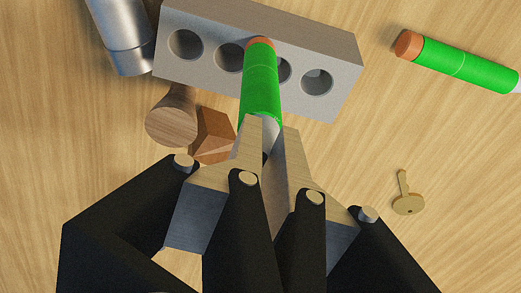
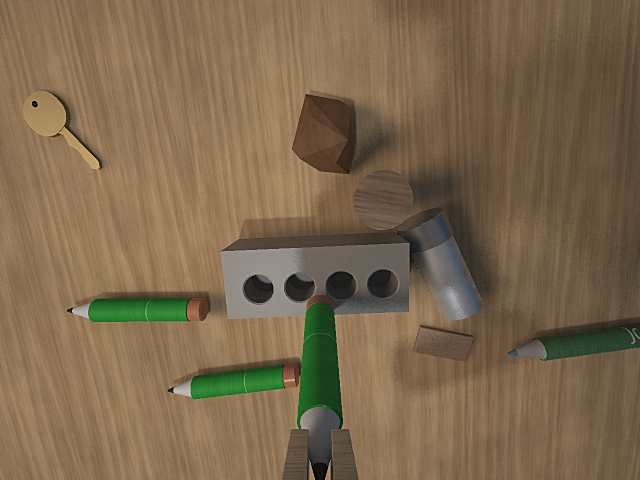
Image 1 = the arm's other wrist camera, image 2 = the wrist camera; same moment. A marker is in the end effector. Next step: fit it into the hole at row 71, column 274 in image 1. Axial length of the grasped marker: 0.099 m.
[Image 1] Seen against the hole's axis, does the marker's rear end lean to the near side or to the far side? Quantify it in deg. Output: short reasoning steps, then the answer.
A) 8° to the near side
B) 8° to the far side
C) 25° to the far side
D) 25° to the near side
If it were straight, the marker would be seen about 29° from end-on
It's seen about 21° from end-on
Its rear end leans 29 - 21 = 8° to the near side, so its leading end points to the far side
Final answer: A

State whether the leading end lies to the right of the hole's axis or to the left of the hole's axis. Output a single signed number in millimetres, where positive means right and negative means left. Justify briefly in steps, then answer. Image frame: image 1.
Leading end at [260, 51], hole at [274, 71]
Gap along the axis ≈ 3.0 mm
Pushed straight in, it lands at [260, 48]
Its miss has a component of 15.2 px left
Scale that way ≈ 1.86 px/mm
Offset = 15.2 / 1.86 = 8.2 mm
Final answer: -8.2

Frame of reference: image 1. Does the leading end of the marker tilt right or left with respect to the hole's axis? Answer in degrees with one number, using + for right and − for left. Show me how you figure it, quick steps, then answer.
Leading end at [260, 51]
50 mm back along its center line: [260, 95]
If it were straight, that would be at [255, 109]
The difference has a component of 4.2 px right
At about 2.38 px/mm, that's 4.2 / 2.38 = 1.8 mm
Its rear end leans asin(1.8 / 50) = 2° that way, so its leading end points left
Final answer: -2

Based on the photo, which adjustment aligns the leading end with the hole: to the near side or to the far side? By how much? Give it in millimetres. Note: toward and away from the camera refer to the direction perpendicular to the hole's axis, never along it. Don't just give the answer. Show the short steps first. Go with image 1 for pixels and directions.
Image 1: leading end at [260, 51], hole at [274, 71]
Image 2: leading end at [320, 306], hole at [300, 287]
Let g be the gap along the axis, d the offset away from image 1's camera, and s the offset to the right in image 1
s ≈ -8.2 mm
In image 1 it looks -10.1 mm out along the axis: 0.52 g + 0.85 d + 0.03 s = -10.1
In image 2 it looks 8.1 mm out along the axis: 0.34 g - 0.81 d + 0.47 s = 8.1
Solving: g = 3.1 mm, d = -13.5 mm
Final answer: 13.5 mm to the far side
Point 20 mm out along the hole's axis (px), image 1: [273, 92]
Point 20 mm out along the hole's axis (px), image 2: [297, 300]
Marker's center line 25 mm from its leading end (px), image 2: [320, 331]
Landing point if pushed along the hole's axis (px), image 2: [320, 304]
